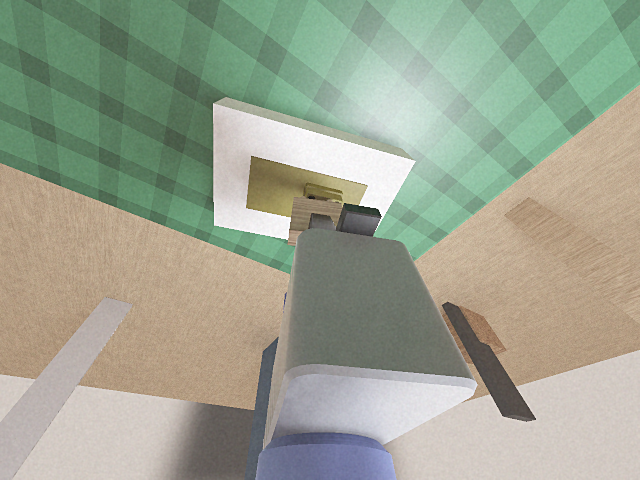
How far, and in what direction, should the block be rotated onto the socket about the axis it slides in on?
6.9 degrees clockwise
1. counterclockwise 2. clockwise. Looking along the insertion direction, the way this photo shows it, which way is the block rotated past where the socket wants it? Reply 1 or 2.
1
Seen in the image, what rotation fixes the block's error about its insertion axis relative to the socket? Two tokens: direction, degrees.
clockwise 6.9
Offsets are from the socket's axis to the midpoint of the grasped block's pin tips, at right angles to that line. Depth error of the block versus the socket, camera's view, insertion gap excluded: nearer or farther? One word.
nearer
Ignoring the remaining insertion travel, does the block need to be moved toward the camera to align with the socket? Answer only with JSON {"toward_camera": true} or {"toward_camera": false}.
{"toward_camera": false}
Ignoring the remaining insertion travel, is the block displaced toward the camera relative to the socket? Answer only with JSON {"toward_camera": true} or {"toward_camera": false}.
{"toward_camera": true}
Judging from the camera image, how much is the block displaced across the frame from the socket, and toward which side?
7.3 mm toward the left
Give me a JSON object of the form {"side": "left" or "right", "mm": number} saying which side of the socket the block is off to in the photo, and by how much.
{"side": "left", "mm": 7.3}
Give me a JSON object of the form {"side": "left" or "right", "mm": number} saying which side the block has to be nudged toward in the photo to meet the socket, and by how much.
{"side": "right", "mm": 7.3}
